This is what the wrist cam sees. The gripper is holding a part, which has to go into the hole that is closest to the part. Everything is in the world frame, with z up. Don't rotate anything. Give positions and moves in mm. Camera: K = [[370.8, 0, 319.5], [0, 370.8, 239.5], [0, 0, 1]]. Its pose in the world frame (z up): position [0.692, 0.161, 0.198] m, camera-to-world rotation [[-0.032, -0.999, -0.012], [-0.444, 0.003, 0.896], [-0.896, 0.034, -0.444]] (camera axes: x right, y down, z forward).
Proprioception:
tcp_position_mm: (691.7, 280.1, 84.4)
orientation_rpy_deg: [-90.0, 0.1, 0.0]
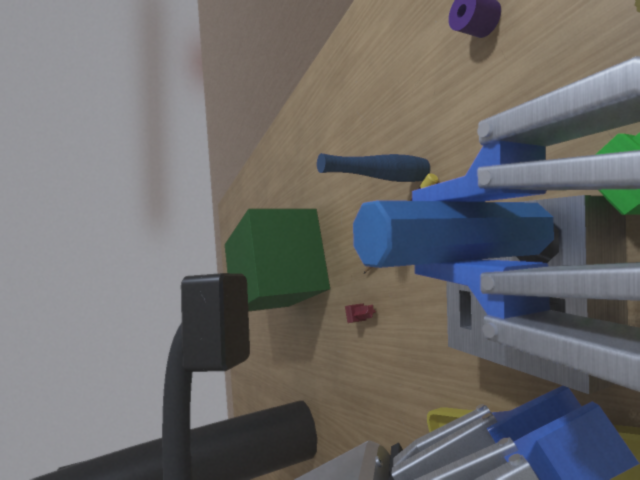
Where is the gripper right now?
(691.7, 280.1, 84.4)
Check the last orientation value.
[-90.0, 0.1, 0.0]
